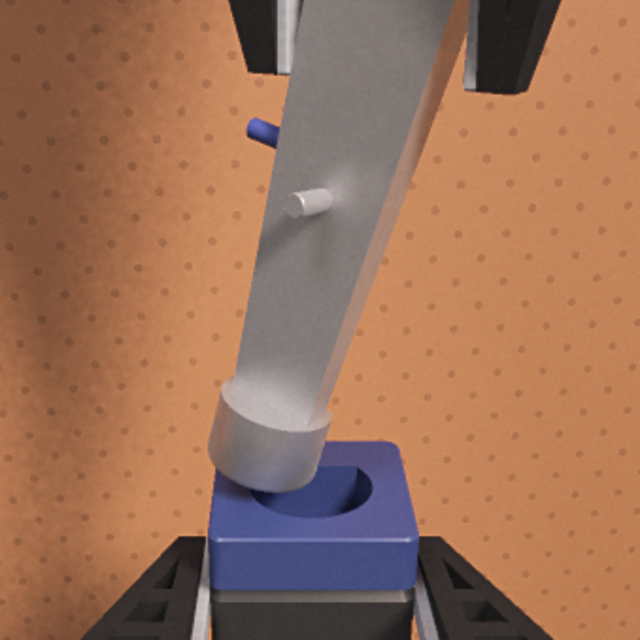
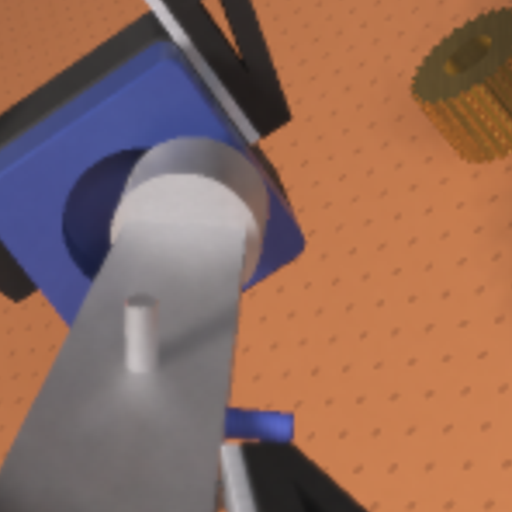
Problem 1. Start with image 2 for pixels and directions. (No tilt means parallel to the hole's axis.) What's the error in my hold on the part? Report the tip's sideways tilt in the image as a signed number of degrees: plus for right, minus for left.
14°
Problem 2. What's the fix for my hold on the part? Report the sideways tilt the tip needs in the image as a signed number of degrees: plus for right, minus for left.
-14°
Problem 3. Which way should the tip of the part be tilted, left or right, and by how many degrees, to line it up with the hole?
Left, 14 degrees
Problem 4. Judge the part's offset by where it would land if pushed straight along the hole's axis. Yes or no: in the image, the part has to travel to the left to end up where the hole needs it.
Yes
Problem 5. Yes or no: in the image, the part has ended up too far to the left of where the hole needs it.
No
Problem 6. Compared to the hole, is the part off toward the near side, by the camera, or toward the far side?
Toward the near side, 3 mm.
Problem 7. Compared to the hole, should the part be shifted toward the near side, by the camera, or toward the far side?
Toward the far side, 3 mm.
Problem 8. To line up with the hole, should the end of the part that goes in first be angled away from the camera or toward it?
away
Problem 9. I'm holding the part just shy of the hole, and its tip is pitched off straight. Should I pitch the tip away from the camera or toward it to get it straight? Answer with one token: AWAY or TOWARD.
AWAY
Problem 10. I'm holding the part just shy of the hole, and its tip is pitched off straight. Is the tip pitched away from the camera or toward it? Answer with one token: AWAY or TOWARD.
TOWARD
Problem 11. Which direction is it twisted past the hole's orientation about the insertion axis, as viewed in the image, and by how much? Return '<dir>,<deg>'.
clockwise,34
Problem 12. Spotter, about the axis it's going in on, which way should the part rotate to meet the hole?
Counterclockwise
